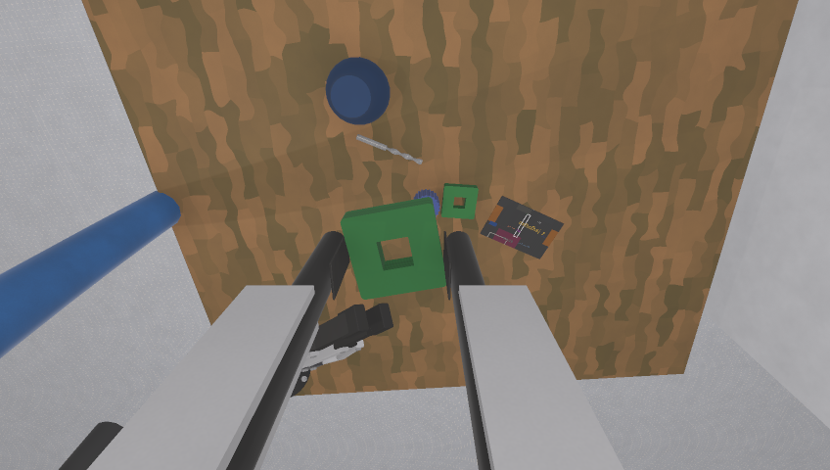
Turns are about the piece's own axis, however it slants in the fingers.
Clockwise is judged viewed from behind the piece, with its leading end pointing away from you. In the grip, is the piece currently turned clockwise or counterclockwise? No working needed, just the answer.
Counterclockwise
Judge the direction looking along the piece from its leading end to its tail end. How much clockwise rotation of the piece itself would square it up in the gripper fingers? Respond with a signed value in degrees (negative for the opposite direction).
-11
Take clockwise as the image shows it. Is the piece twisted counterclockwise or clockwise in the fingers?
Counterclockwise
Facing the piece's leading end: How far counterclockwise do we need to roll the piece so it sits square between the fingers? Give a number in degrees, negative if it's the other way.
11
